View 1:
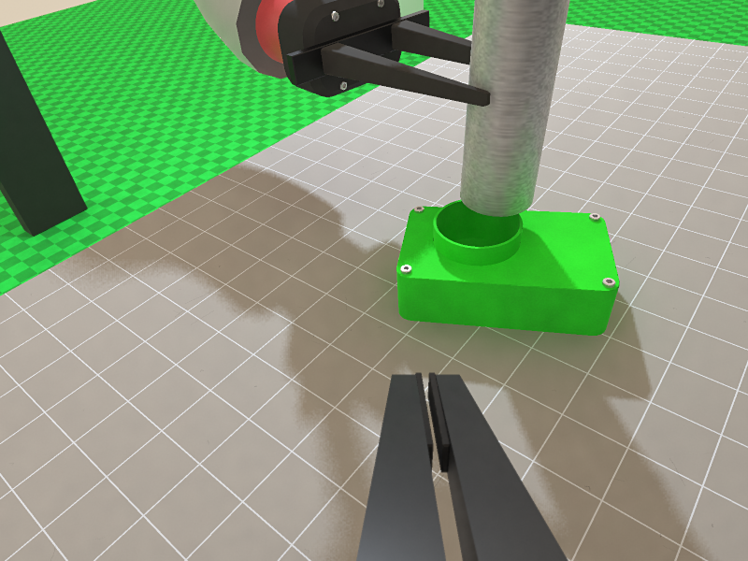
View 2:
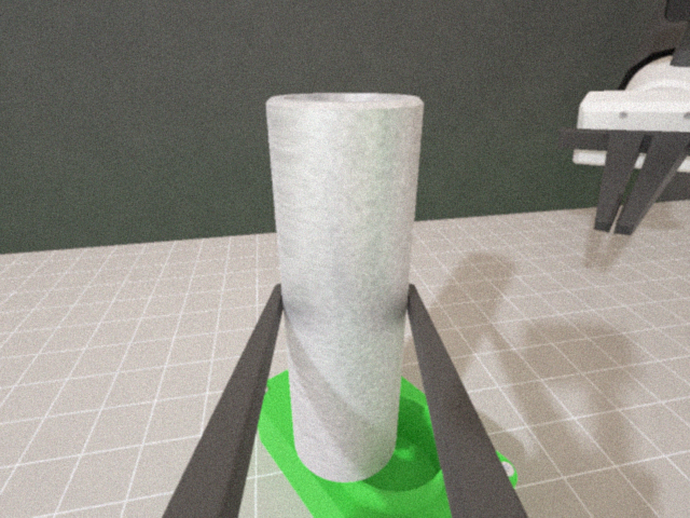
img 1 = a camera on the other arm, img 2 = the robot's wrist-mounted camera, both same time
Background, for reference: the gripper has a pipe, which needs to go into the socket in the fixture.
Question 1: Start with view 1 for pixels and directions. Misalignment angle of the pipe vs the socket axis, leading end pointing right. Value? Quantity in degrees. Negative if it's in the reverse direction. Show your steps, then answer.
Leading end at (496, 195)
50 mm back along its center line: (507, 108)
If it were straight, that would be at (504, 107)
The difference has a component of 3.0 px right
At about 2.11 px/mm, that's 3.0 / 2.11 = 1.4 mm
Its back end leans asin(1.4 / 50) = 2° that way, so its leading end points left
So: -2
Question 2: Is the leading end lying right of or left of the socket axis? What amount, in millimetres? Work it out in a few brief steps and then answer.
Leading end at (496, 195), socket at (477, 221)
Gap along the axis ≈ 6.3 mm
Pushed straight in, it lands at (495, 205)
Its miss has a component of 16.4 px right
Scale that way ≈ 1.87 px/mm
Offset = 16.4 / 1.87 = 8.8 mm
So: Right, 8.8 mm
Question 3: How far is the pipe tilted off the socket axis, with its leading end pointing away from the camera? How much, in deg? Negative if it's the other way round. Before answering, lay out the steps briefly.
Leading end at (496, 195)
50 mm back along its center line: (507, 108)
If it were straight, that would be at (504, 107)
The difference has a component of 0.9 px towards the camera
At about 0.85 px/mm, that's 0.9 / 0.85 = 1.1 mm
Its back end leans asin(1.1 / 50) = 1° that way, so its leading end points away from the camera
So: +1
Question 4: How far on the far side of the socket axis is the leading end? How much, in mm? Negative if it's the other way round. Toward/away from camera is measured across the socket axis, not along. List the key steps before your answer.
View 1: leading end at (496, 195), socket at (477, 221)
View 2: leading end at (345, 434), socket at (391, 437)
Let g be the gap along the axis, d the offset away from view 1's camera, and s the offset to the right in view 1
s ≈ 8.7 mm
In view 1 it looks 14.6 mm out along the axis: 0.82 g + 0.57 d - 0.01 s = 14.6
In view 2 it looks -1.4 mm out along the axis: 0.61 g - 0.59 d + 0.53 s = -1.4
Solving: g = 6.3 mm, d = 16.7 mm
So: +16.7
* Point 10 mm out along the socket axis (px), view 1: (478, 206)
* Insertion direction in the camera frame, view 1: [0.07, 0.76, 0.65]
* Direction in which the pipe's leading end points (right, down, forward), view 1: [0.05, 0.74, 0.67]
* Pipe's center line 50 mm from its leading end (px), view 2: (345, 328)
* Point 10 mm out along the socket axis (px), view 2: (392, 420)
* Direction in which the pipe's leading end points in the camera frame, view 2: [0.00, 0.90, 0.44]
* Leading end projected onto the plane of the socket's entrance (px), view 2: (345, 444)
